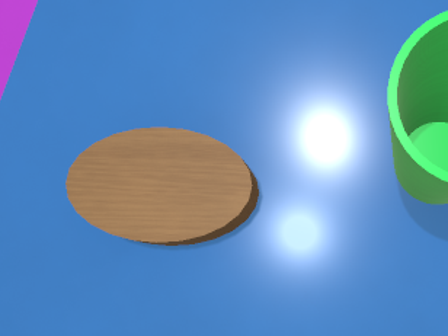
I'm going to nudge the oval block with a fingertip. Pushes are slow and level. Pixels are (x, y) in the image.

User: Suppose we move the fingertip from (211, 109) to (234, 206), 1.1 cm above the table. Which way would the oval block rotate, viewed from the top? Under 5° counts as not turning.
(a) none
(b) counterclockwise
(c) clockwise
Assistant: c
